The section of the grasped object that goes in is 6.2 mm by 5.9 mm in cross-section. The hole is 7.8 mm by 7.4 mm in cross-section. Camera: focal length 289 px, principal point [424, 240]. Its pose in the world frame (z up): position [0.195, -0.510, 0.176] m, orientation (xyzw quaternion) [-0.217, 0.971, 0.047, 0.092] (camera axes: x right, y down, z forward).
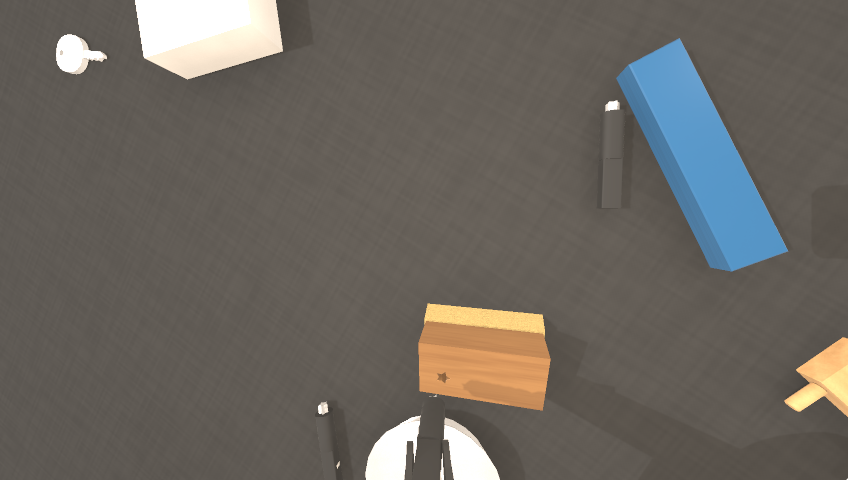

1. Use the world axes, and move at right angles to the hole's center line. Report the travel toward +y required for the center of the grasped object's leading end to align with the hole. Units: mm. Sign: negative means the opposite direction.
0.1
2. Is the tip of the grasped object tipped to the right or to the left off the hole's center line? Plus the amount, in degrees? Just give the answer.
Left, 3.9°
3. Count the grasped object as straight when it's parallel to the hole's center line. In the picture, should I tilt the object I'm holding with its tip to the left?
No
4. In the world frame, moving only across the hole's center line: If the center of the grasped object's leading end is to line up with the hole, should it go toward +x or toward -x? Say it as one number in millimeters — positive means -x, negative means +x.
2.1
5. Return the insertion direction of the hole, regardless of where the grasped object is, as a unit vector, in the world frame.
[0.10, -0.24, -0.96]
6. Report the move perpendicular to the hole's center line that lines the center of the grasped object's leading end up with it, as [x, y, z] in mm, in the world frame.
[-2.1, 0.1, -0.3]
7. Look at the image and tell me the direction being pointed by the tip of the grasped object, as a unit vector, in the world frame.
[0.11, 0.01, -0.99]
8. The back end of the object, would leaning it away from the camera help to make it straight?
Yes
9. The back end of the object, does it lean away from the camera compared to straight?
No
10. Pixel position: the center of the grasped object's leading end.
[434, 400]
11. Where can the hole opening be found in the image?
[442, 377]
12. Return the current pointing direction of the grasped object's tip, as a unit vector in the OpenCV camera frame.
[0.10, -0.09, 0.99]
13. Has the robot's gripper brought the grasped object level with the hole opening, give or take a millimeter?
No
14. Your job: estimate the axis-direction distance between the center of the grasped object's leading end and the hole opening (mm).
16.1 mm
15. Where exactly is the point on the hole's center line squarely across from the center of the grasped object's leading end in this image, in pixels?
[438, 402]
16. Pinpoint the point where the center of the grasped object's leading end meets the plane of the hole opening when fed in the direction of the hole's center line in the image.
[439, 375]
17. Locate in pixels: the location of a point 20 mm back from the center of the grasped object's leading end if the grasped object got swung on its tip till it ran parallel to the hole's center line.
[426, 438]
